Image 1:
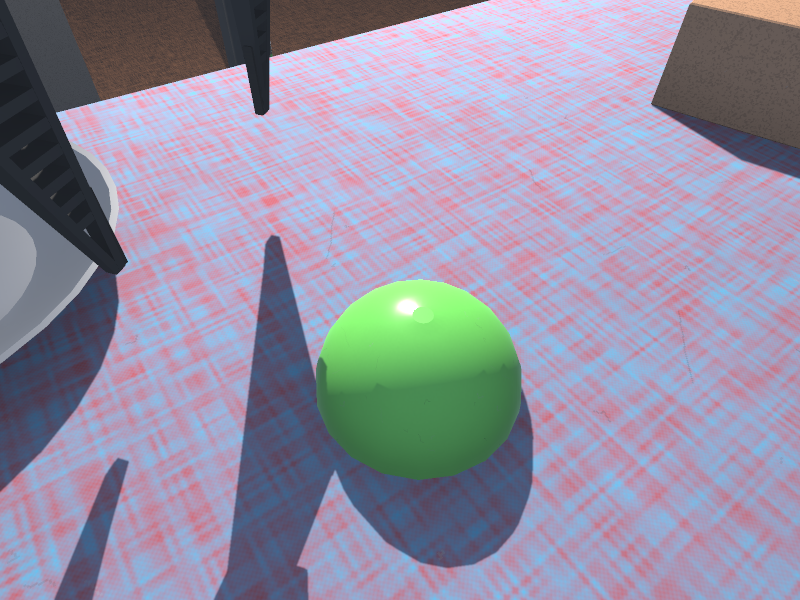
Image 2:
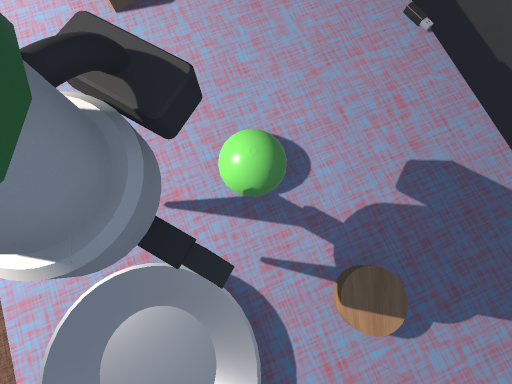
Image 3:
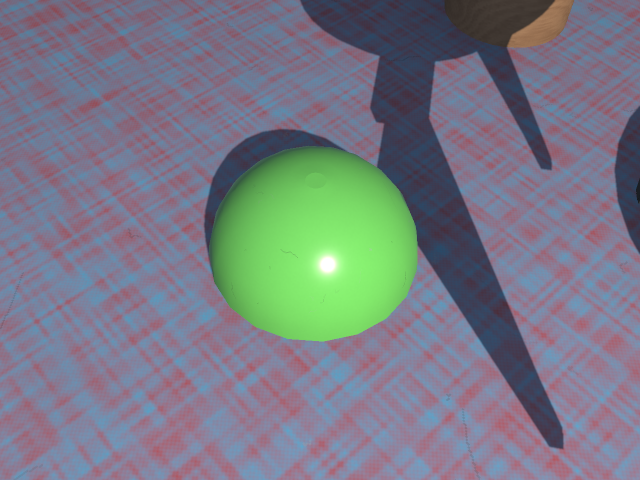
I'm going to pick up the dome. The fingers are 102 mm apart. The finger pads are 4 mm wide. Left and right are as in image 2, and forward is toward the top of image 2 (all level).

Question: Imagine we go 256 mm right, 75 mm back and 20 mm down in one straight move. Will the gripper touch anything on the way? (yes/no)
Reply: yes
